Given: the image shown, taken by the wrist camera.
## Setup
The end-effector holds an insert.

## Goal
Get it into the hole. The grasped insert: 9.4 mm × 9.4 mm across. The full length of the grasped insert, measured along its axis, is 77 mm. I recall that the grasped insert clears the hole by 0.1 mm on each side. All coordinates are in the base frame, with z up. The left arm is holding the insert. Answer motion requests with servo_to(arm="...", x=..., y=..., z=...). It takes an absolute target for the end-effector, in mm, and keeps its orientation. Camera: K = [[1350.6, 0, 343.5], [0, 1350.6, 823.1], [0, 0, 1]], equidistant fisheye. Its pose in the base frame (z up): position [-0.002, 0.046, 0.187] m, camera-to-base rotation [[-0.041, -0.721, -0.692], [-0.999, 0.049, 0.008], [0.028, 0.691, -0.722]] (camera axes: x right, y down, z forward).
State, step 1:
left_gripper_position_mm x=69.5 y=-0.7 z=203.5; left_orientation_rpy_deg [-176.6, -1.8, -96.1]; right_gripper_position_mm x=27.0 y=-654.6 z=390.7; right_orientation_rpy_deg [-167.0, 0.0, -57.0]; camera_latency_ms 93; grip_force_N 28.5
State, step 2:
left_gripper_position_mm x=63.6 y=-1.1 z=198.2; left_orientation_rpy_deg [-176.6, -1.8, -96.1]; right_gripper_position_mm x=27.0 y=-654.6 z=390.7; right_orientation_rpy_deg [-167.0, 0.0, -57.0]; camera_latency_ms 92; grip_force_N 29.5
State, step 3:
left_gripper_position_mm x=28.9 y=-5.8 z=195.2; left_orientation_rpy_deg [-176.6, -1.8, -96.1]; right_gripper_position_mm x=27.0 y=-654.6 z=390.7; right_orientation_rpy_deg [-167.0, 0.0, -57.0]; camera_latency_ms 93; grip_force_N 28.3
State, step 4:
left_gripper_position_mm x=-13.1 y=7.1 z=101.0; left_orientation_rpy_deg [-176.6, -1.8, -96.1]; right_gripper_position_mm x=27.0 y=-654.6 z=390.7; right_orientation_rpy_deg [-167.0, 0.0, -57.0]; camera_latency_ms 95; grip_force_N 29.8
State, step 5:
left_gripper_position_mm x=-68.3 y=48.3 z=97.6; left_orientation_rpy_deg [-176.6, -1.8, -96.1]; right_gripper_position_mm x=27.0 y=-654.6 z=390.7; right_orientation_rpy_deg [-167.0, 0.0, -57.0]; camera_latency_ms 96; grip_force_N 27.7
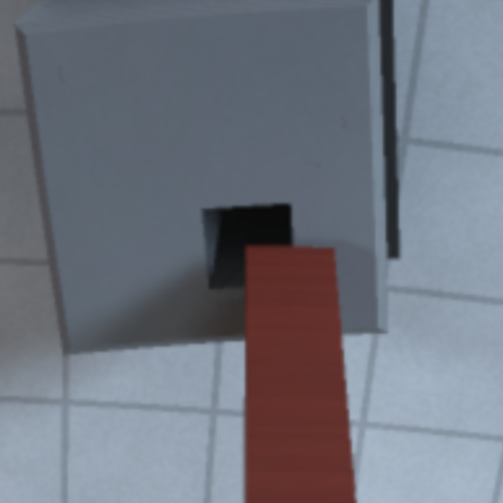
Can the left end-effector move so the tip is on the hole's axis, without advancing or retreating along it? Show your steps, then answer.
Now at x=-68.3 y=48.3 z=97.6
Move by x=3.9 y=4.1 z=0.0
x: -68.3 + 3.9 = -64.4
y: 48.3 + 4.1 = 52.4
z: 97.6 + 0.0 = 97.6
Answer: servo_to(arm="left", x=-64.4, y=52.4, z=97.6)
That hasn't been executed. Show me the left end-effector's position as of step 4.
x=-13.1 y=7.1 z=101.0
